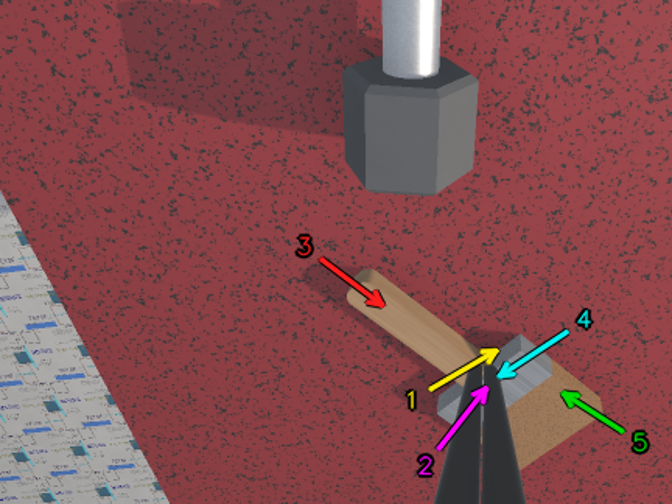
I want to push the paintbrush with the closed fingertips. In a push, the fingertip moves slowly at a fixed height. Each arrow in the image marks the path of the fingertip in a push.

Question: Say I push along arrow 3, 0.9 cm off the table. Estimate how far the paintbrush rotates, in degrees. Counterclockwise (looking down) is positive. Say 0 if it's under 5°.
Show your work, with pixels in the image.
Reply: The push goes from [321, 259] to [381, 304].
In the image, it goes mostly right.
The center of mass is at [489, 382].
The push's line passes through the center of mass.
Pushing right, through the center of mass, slides it with almost no turn.
Answer: 0
